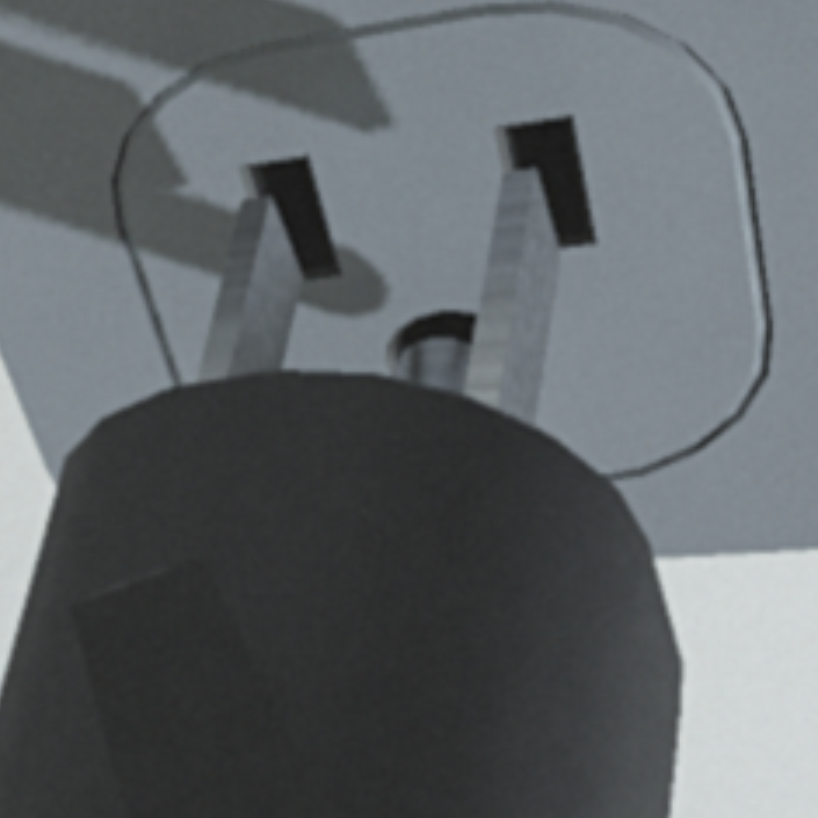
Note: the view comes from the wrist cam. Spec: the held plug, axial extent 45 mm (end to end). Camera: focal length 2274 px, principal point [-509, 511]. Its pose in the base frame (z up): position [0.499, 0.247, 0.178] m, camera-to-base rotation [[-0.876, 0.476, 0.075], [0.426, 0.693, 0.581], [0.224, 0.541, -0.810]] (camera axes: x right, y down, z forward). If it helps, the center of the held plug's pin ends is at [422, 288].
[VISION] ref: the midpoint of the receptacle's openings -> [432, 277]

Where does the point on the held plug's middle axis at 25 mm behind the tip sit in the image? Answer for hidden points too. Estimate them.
[345, 688]
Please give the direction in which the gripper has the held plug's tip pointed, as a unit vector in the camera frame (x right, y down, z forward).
[0.35, -0.80, 0.49]
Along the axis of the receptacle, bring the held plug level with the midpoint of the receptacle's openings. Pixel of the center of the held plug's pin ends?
[427, 243]
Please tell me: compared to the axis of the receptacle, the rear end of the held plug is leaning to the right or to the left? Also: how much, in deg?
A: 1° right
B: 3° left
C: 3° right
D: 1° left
B
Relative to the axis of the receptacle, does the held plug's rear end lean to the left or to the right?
left
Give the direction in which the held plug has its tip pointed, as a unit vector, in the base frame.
[-0.65, -0.12, -0.75]
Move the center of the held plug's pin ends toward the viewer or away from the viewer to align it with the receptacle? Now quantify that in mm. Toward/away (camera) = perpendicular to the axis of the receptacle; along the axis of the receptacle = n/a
away, 2.3 mm
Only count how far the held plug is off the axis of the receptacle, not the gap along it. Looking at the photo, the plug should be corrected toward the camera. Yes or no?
No
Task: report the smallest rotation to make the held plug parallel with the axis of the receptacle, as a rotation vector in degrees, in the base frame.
[6, -5, -4]
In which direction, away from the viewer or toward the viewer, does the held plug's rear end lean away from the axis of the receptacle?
away
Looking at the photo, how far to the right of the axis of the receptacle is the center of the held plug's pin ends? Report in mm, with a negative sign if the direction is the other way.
-0.5
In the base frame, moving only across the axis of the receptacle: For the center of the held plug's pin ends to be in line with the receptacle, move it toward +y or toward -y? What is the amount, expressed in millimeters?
+y, 2.4 mm
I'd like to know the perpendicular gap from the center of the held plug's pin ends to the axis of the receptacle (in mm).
2.4 mm
